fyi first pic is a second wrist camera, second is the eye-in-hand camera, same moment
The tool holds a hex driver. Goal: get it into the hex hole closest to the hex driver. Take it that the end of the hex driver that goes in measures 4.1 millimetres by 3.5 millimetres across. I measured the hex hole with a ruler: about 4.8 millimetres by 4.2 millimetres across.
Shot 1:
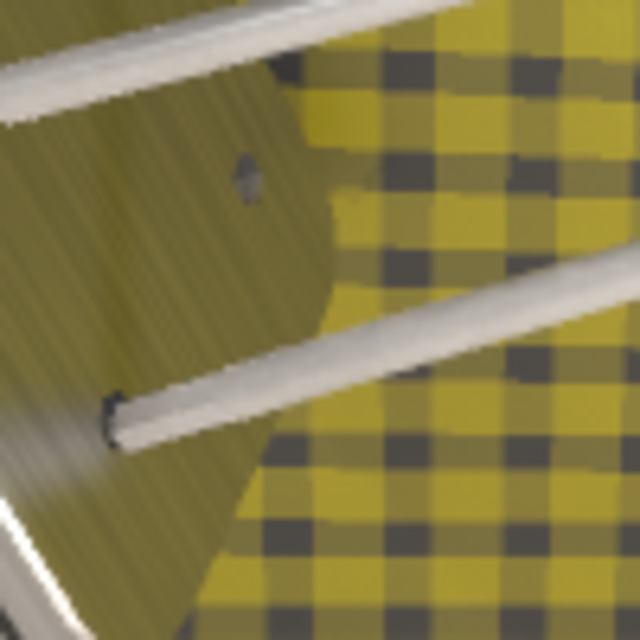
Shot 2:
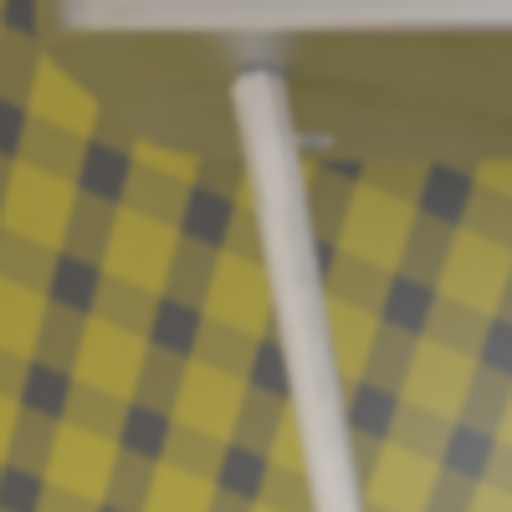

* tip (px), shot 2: (256, 80)
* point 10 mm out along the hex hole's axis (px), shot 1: (246, 385)
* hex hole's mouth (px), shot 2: (265, 71)
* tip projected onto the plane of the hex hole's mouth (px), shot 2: (256, 71)
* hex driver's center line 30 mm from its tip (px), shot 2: (330, 466)
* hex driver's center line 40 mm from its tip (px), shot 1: (564, 291)

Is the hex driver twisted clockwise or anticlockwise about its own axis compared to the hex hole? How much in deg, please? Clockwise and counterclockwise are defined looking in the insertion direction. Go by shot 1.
Can't tell exactly from this view: probably between 42.0 degrees clockwise and 5.0 degrees anticlockwise. A closer look or another angle would help.
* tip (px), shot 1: (129, 425)
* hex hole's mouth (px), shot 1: (116, 420)
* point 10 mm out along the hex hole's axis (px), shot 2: (272, 212)
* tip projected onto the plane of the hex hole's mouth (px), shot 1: (121, 427)

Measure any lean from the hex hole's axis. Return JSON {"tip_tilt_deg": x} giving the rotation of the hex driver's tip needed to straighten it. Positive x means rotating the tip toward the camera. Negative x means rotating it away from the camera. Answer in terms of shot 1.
{"tip_tilt_deg": 16.2}

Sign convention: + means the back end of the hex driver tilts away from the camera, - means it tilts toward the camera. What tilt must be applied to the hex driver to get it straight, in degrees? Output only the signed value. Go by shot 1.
+16.2
